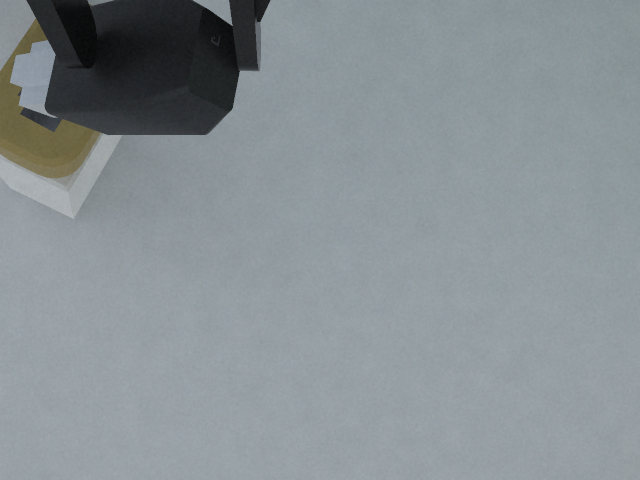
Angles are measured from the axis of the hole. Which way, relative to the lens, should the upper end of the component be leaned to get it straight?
Away from the lens

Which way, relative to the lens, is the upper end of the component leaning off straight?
Toward the lens

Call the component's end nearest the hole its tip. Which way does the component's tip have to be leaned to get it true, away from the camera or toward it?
Toward

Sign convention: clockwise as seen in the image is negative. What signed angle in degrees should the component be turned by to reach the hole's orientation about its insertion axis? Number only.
-18

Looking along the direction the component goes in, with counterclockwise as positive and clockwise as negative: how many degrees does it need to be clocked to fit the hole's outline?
-18°

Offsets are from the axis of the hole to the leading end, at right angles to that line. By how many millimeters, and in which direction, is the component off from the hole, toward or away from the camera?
1.3 mm toward the camera

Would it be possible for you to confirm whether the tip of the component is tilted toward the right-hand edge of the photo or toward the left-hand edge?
It is tilted toward the left-hand edge.

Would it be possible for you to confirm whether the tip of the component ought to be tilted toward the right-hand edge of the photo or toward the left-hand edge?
It ought to be tilted toward the right-hand edge.

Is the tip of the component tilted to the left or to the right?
The tip is tilted to the left.

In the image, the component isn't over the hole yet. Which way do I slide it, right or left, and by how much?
Right, 1.0 mm

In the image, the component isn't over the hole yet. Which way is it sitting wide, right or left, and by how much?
Left, 1.0 mm

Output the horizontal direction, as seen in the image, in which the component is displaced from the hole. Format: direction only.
left
